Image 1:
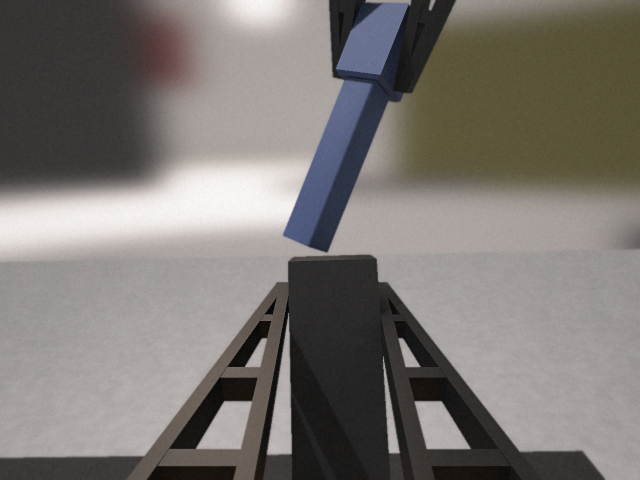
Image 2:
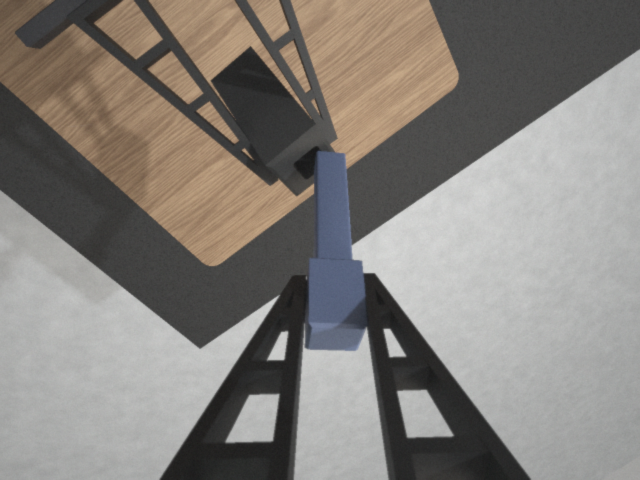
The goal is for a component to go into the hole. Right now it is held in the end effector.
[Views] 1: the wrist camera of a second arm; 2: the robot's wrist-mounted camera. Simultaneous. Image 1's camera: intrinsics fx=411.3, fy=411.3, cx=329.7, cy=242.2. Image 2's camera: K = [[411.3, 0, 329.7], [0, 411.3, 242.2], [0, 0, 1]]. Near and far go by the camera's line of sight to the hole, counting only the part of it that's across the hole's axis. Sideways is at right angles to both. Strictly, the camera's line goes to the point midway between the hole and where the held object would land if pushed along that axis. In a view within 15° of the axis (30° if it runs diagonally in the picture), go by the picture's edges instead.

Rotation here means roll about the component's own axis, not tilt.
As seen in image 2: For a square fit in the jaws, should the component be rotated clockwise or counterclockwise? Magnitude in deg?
counterclockwise, 8°
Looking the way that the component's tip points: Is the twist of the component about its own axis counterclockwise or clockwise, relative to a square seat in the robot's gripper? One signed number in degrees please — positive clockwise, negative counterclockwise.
+8
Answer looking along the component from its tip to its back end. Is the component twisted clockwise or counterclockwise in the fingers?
counterclockwise
